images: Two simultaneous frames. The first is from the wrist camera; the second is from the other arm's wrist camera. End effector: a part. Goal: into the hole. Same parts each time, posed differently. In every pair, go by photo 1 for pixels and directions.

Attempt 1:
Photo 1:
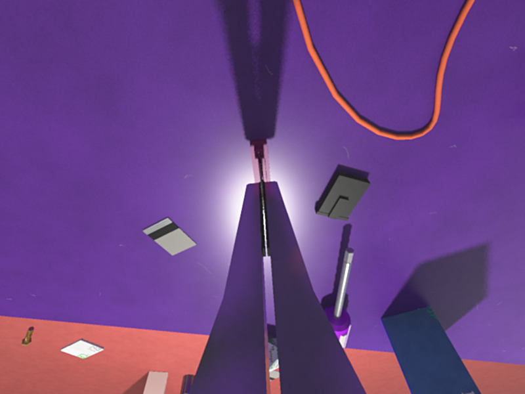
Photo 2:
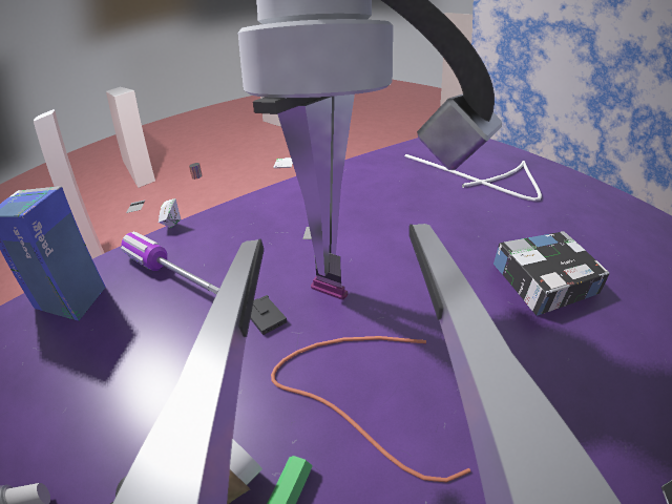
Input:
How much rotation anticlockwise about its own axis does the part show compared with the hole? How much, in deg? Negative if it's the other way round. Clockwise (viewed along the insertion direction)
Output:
0
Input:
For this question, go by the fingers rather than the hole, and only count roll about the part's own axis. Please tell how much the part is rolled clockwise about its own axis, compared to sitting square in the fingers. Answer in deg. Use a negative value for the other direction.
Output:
0
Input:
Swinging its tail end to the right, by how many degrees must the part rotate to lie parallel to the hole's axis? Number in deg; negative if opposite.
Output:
0
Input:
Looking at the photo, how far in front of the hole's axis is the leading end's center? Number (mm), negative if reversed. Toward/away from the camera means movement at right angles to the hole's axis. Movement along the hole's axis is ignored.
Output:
0
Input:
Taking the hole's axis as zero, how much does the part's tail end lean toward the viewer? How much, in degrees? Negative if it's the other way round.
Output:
0
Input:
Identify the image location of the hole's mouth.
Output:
(261, 171)
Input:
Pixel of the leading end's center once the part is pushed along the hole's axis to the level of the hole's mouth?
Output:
(260, 171)

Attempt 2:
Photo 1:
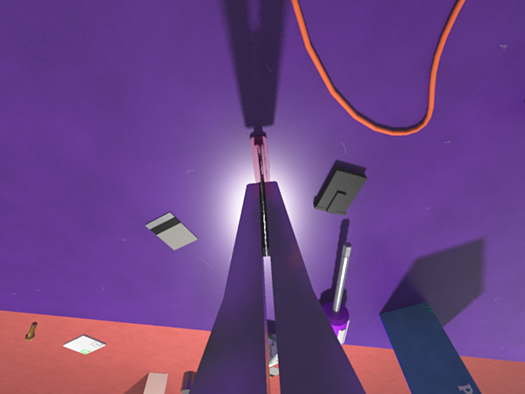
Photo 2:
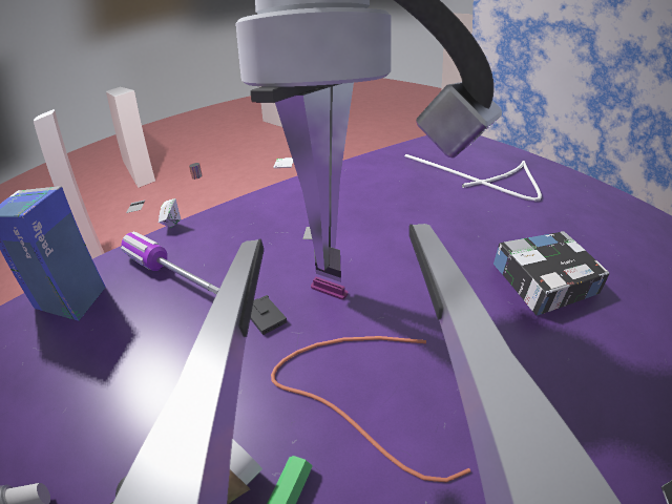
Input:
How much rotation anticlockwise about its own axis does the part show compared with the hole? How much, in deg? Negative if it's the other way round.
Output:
0
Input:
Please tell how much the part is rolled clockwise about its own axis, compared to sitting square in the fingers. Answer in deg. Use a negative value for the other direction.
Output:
0
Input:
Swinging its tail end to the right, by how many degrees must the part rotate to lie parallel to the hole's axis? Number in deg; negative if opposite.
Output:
0
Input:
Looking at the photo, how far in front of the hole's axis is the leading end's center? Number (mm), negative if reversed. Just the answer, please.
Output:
0
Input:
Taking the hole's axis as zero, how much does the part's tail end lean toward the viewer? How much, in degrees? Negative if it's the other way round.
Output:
0
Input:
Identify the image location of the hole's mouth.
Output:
(260, 166)
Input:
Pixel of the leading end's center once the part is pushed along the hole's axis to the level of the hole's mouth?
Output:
(260, 166)

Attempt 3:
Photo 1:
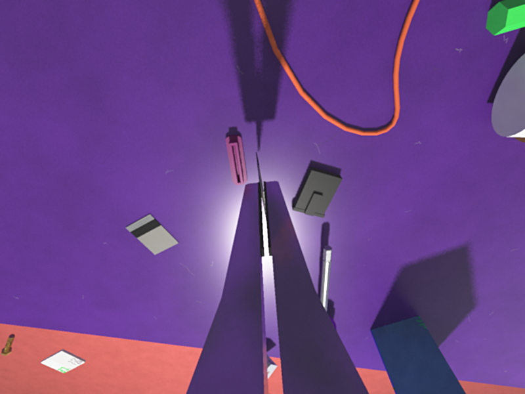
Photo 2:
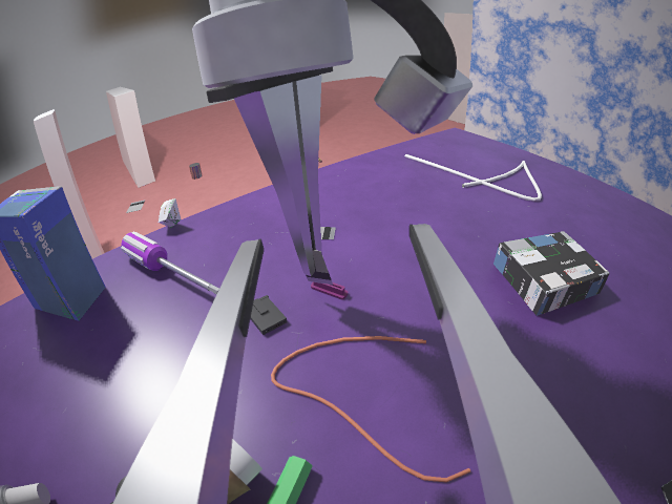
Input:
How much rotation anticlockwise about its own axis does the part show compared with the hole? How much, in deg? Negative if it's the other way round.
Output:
0
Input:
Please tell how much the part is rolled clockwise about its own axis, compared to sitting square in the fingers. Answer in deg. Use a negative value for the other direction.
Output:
+1
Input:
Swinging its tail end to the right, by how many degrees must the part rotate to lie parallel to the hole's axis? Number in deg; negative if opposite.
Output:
-7
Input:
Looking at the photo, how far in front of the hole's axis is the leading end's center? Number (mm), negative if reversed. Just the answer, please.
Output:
+3
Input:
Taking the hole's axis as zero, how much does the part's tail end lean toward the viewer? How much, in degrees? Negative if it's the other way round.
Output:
-13
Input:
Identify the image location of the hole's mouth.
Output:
(236, 164)
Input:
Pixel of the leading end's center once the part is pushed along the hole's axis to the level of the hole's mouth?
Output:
(257, 161)

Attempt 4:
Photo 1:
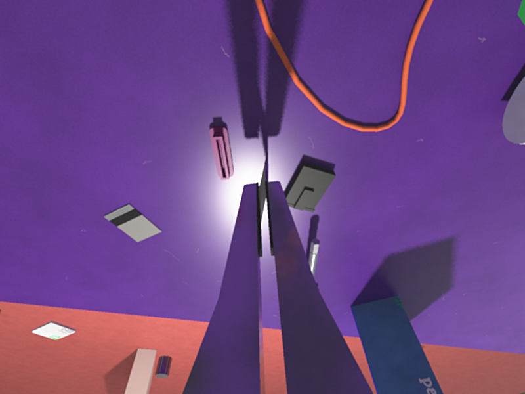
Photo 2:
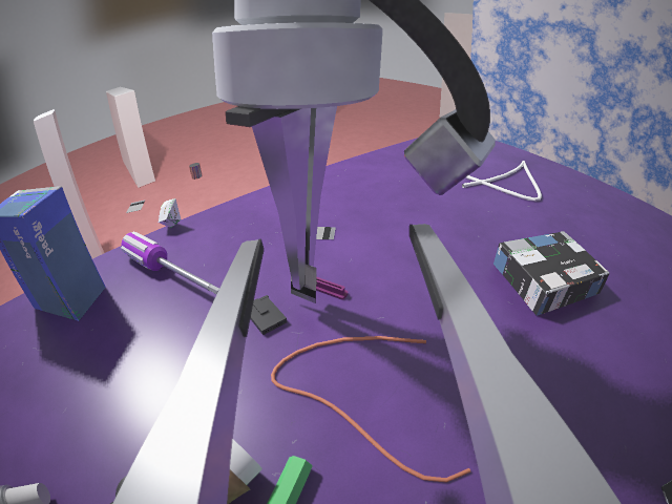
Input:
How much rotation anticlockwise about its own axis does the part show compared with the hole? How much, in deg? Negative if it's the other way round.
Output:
-2
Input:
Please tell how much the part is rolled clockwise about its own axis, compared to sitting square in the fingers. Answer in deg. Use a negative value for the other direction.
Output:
+4
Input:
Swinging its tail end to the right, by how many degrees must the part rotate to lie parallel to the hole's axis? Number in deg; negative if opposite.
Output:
+10
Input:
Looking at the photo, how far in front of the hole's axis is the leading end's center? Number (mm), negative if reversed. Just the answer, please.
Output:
-5
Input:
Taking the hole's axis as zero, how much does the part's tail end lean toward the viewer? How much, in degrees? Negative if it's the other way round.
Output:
-2
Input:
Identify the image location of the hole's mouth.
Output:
(221, 159)
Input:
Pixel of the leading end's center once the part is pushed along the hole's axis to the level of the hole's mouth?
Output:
(267, 168)

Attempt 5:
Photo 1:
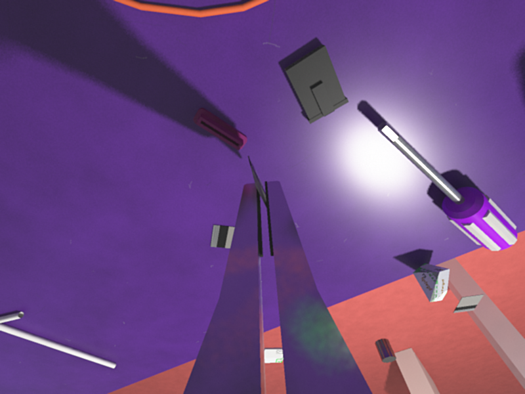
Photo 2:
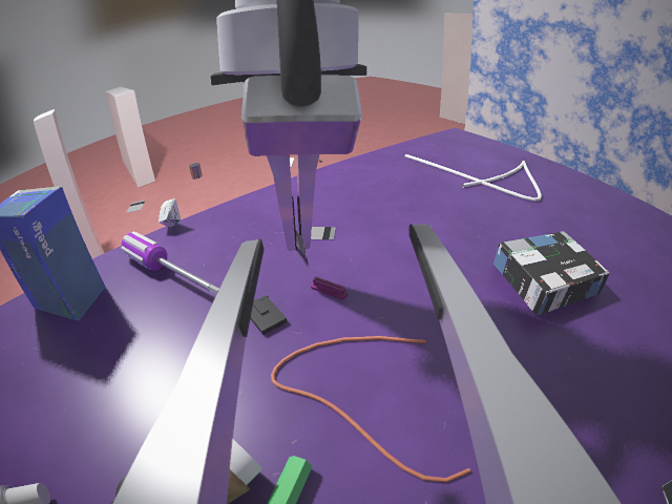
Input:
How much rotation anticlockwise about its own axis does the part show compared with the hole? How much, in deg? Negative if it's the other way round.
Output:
-32
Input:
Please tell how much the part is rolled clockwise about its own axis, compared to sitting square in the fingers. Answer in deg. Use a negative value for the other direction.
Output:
-16
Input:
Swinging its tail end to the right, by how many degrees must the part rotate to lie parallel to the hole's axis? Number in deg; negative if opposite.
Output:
-5
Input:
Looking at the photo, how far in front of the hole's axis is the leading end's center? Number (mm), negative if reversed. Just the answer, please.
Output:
-16
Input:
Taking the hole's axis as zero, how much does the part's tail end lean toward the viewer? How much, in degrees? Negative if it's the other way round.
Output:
+2
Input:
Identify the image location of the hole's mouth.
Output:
(220, 134)
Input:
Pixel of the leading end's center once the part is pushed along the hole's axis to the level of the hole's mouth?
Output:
(255, 163)
